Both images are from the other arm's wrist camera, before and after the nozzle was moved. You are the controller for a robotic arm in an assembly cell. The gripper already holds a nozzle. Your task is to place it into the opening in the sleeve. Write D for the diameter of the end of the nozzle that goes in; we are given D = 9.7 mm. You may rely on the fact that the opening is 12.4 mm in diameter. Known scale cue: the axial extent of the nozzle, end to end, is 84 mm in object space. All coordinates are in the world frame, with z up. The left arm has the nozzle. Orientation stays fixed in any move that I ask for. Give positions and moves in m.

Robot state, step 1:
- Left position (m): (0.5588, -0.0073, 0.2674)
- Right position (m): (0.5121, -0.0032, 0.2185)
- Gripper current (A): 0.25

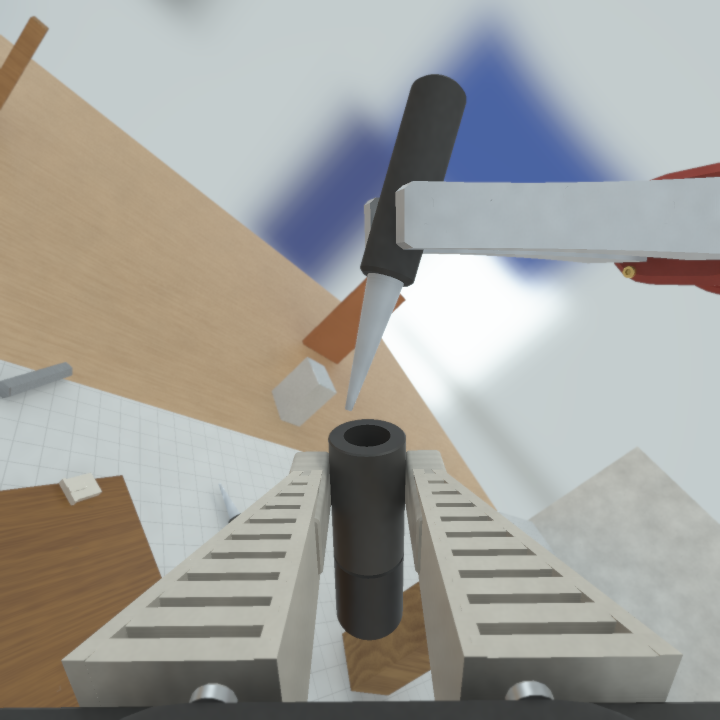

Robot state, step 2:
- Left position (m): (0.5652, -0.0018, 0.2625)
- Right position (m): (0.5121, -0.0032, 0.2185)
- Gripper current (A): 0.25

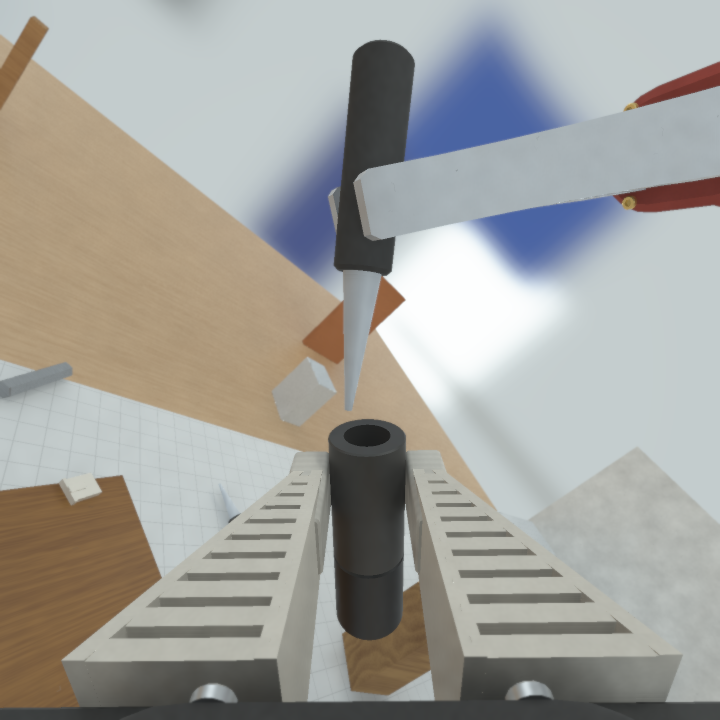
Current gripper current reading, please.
0.25 A
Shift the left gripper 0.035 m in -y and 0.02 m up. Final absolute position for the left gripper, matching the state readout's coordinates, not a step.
(0.5652, -0.0368, 0.2825)
